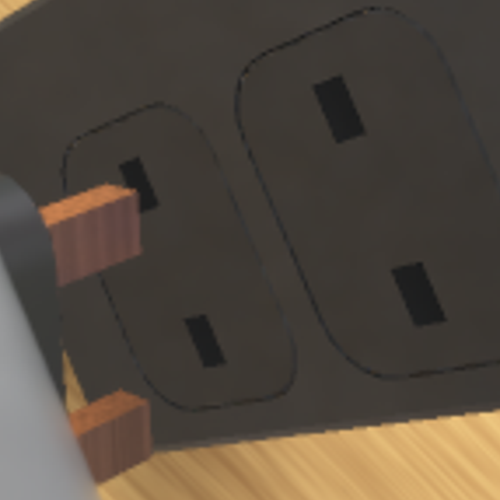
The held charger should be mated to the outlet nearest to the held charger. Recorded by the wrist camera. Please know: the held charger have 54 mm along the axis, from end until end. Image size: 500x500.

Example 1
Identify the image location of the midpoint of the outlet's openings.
(378, 202)
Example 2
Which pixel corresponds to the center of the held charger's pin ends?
(133, 322)
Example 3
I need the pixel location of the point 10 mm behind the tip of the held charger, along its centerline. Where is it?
(60, 354)
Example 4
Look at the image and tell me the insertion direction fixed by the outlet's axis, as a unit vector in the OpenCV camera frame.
[0.82, -0.33, 0.47]
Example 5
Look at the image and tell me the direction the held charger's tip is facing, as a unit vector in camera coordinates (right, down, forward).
[0.80, -0.27, 0.53]
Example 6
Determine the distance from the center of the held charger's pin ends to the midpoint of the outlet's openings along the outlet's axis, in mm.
36.4 mm
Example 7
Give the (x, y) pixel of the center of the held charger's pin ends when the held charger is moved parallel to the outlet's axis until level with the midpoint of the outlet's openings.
(378, 202)
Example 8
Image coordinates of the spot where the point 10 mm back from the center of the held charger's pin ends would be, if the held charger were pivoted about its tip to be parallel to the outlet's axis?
(57, 359)
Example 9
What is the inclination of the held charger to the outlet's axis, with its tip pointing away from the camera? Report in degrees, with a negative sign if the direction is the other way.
5
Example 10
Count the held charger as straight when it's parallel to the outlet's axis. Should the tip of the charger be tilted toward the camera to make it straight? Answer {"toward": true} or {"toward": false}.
{"toward": true}
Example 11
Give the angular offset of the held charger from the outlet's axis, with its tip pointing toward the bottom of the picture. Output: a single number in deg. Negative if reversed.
2
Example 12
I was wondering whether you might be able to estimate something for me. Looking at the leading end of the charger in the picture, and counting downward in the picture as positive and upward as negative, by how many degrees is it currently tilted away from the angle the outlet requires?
+2°
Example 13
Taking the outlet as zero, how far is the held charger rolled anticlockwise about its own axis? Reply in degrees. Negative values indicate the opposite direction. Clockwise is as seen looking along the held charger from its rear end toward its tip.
-25
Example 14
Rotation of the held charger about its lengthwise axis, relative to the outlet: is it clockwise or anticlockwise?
Clockwise
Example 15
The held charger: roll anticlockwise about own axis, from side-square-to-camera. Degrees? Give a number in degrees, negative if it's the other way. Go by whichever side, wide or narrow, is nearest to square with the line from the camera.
-31
